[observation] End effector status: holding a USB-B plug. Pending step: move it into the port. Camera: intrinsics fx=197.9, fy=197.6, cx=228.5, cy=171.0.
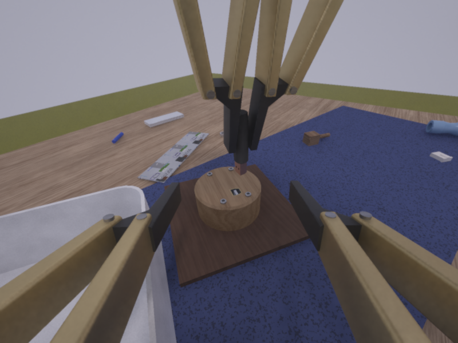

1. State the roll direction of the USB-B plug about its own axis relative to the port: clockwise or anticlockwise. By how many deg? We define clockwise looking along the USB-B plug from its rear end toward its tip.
Hard to tell from this view: somewhere between 23° clockwise and 18° anticlockwise. I'd look again from closer, or from another side.
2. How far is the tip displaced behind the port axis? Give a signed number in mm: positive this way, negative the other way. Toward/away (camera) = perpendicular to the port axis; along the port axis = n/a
-0.6
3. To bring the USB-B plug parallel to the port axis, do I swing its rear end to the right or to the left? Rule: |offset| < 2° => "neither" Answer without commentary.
neither
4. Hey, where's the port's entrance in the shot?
x=236, y=191
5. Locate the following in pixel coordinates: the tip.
x=241, y=172
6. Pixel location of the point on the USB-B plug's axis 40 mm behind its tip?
x=240, y=127
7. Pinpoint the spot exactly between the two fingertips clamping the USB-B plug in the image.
x=240, y=146
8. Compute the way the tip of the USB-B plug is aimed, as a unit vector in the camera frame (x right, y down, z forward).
[0.06, 0.81, 0.58]
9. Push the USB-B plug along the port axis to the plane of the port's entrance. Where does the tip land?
x=241, y=192
